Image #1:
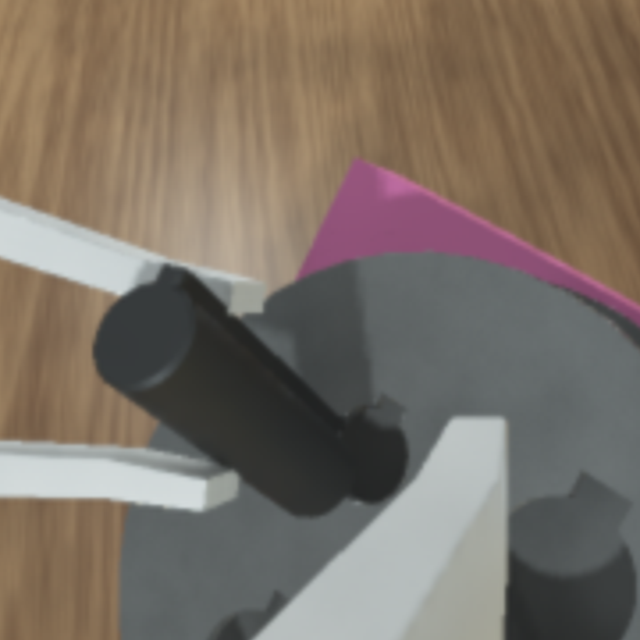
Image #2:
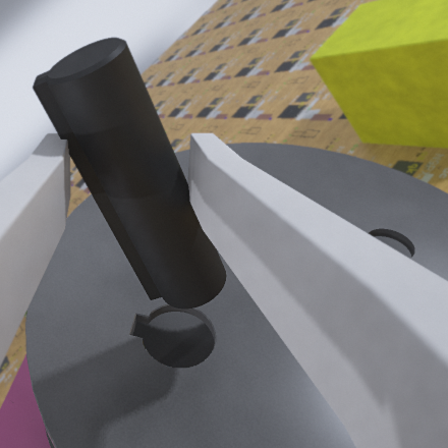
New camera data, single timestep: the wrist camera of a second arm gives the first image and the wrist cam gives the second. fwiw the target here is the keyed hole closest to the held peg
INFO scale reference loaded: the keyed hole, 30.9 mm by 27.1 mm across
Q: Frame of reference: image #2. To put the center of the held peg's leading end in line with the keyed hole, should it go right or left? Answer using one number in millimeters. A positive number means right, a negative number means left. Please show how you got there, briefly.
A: Tip at (193, 283), keyed hole at (178, 334)
Gap along the axis ≈ 25.8 mm
Pushed straight in, it lands at (191, 327)
Its miss has a component of 12.5 px right
Scale that way ≈ 2.7 px/mm
Offset = 12.5 / 2.7 = 4.6 mm
Answer: -4.6

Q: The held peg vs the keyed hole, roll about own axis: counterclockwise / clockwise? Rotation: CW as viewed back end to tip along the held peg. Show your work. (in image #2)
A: Across its tip, its midline runs from (159, 293) to (229, 272)
Matched to the keyed hole, that would run from (160, 285) to (229, 281)
So it's rolled about 17° counterclockwise
Answer: counterclockwise

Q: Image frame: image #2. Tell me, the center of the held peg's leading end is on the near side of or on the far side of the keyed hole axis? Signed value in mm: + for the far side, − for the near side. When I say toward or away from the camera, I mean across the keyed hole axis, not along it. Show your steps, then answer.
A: Image #2: tip at (193, 283), keyed hole at (178, 334)
Image #1: tip at (314, 475), keyed hole at (365, 455)
Let g be the gap along the axis, d the offset away from image #2's camera, and s the offset to the right in image #2
s ≈ 4.6 mm
In image #2 it looks 17.0 mm out along the axis: 0.56 g + 0.83 d - 0.02 s = 17.0
In image #1 it looks 13.1 mm out along the axis: 0.55 g - 0.78 d + 0.29 s = 13.1
Solving: g = 25.9 mm, d = 3.1 mm
Answer: 3.1

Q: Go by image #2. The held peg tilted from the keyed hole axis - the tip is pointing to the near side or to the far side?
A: near side
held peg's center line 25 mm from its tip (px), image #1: (274, 442)
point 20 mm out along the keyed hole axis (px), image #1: (324, 454)
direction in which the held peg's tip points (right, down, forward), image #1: [0.23, 0.30, 0.93]
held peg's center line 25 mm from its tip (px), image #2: (168, 230)
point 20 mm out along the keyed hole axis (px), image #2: (179, 300)
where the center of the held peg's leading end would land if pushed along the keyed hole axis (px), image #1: (369, 475)

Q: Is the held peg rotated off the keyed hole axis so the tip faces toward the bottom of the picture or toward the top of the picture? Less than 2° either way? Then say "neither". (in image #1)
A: down

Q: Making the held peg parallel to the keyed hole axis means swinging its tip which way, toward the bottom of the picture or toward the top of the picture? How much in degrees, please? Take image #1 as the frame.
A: up, 18°

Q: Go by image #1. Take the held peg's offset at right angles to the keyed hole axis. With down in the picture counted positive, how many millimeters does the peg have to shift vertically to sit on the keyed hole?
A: -5.5 mm

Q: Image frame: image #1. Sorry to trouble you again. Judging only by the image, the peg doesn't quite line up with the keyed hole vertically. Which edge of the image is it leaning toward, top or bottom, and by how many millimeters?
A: Bottom, 5.5 mm
